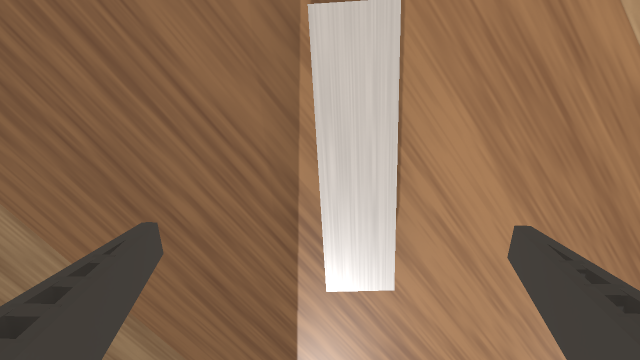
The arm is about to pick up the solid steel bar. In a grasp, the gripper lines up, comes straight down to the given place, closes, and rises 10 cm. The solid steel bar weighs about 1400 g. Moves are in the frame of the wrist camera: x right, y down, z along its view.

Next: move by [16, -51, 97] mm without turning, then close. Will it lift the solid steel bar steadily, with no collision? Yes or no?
No
